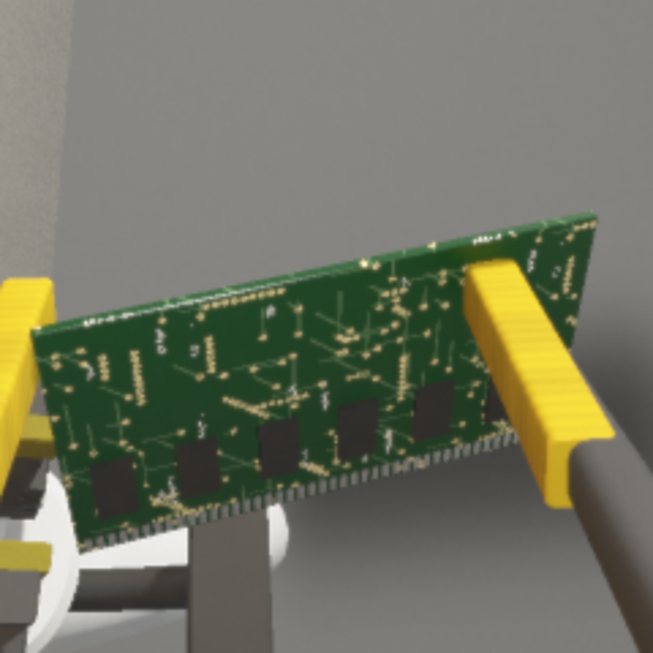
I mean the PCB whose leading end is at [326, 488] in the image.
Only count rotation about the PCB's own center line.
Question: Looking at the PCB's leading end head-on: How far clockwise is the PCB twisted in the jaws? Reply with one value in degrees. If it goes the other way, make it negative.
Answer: +12
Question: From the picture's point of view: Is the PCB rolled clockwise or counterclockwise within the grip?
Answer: counterclockwise
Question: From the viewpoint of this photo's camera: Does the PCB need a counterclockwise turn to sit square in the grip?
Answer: no
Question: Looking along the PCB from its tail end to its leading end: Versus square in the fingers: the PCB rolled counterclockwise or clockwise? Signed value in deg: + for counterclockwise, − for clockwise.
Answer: +12
